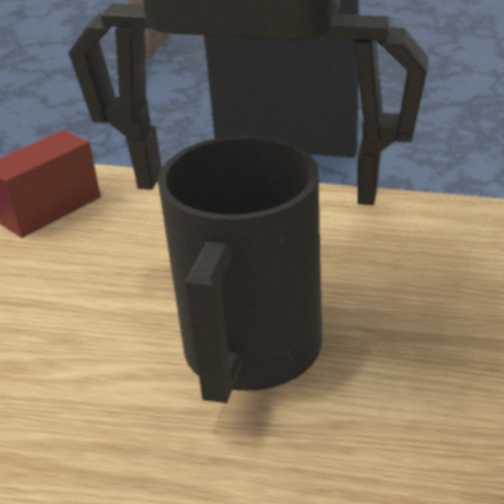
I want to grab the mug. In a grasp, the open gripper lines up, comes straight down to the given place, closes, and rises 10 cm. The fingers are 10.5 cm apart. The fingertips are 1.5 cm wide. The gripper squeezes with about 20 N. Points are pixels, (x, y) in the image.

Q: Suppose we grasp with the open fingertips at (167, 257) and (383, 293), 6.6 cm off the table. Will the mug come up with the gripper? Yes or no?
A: No
